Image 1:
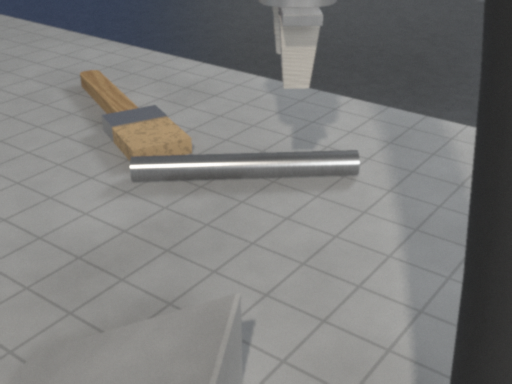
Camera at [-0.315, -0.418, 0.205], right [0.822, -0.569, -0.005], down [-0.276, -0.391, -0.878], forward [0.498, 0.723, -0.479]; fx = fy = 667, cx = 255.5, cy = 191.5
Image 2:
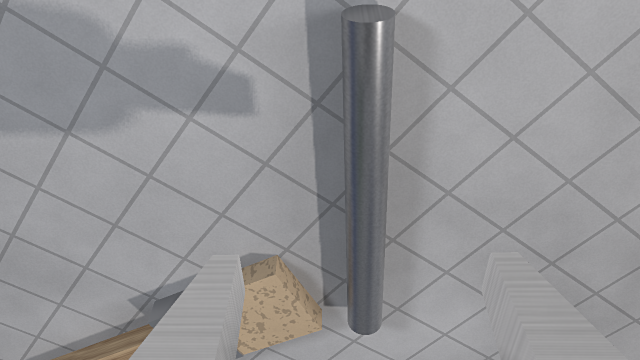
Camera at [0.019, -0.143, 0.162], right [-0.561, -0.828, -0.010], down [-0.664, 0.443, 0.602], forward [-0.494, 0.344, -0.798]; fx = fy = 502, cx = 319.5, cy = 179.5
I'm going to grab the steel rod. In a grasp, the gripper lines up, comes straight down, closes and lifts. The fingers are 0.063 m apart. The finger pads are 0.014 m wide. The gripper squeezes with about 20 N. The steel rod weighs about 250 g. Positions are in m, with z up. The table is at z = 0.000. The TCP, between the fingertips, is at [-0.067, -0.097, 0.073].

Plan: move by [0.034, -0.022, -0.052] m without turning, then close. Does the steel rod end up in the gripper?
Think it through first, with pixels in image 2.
Open fingertips: [250, 47] and [466, 43]
Their height above the table: 0.021 m
Way in: clear.
Between the pads: nothing. They close 0.004 m short of it.
Answer: No.

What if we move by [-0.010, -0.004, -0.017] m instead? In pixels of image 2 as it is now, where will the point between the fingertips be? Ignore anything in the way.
[389, 245]

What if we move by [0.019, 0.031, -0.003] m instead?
[227, 267]
